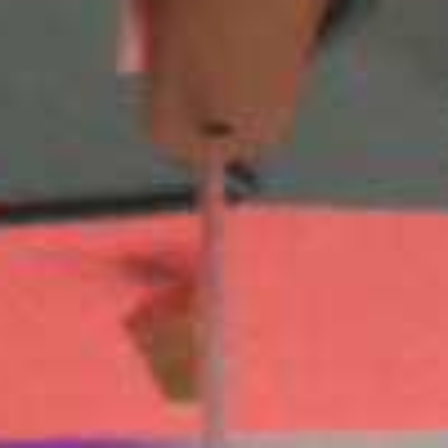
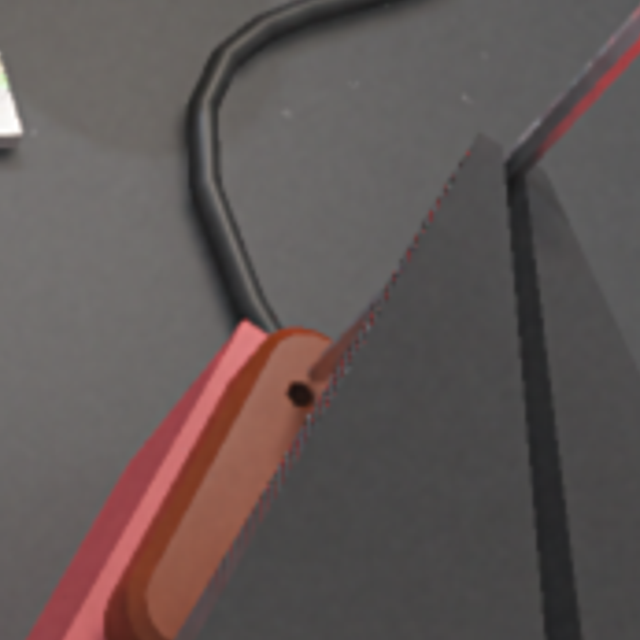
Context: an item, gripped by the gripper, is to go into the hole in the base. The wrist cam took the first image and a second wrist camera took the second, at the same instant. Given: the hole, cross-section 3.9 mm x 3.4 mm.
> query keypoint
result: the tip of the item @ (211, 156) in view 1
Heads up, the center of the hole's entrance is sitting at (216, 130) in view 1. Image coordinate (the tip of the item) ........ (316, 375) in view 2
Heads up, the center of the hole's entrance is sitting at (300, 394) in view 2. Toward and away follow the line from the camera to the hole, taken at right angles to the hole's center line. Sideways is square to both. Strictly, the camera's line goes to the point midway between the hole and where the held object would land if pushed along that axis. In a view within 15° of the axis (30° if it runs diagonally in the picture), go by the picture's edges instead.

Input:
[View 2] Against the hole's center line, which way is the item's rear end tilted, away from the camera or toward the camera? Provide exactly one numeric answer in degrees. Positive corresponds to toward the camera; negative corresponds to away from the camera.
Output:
0
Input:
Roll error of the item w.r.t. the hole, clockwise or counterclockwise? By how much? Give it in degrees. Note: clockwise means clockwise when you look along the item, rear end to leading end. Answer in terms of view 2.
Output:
Hard to tell from this view: somewhere between 11 deg clockwise and 34 deg counterclockwise. I'd look again from closer, or from another side.
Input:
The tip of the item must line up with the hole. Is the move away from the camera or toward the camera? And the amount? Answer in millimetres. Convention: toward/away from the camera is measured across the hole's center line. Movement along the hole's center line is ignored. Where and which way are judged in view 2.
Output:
2.7 mm toward
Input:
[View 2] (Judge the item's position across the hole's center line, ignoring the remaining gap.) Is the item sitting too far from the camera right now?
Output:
Yes
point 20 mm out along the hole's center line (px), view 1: (218, 305)
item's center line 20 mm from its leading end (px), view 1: (213, 329)
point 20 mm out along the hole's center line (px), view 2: (362, 330)
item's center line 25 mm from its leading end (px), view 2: (397, 290)
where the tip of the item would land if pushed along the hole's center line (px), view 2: (310, 381)
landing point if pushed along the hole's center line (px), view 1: (211, 139)
